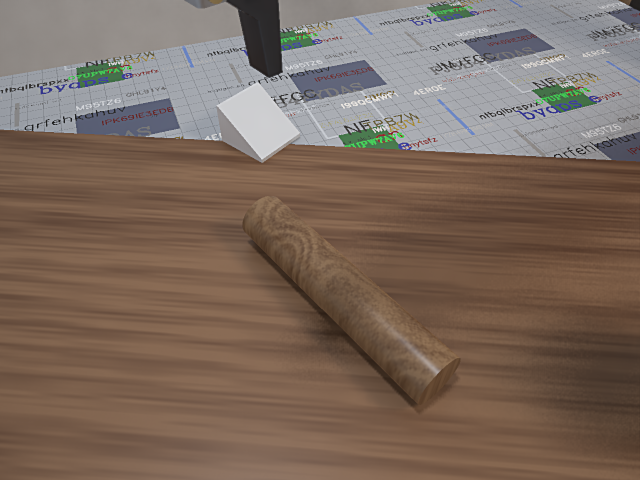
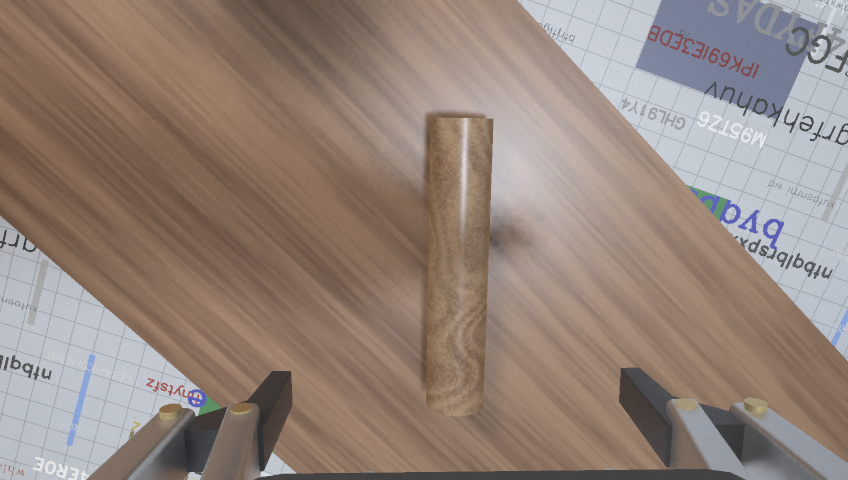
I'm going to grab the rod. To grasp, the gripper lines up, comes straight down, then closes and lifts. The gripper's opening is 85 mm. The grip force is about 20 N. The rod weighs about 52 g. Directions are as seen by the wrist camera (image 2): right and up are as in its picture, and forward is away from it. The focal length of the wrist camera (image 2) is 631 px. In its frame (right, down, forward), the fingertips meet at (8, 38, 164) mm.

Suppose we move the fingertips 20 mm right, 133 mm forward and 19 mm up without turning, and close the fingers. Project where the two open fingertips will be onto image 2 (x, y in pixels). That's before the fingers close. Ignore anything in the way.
(393, 280) and (574, 279)

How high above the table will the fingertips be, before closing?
17 mm

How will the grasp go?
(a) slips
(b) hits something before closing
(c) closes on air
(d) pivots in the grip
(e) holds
e

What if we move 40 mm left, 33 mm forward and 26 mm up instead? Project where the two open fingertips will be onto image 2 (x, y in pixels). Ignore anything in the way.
(185, 280) and (458, 278)

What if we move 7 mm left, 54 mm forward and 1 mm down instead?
(305, 354) and (552, 352)
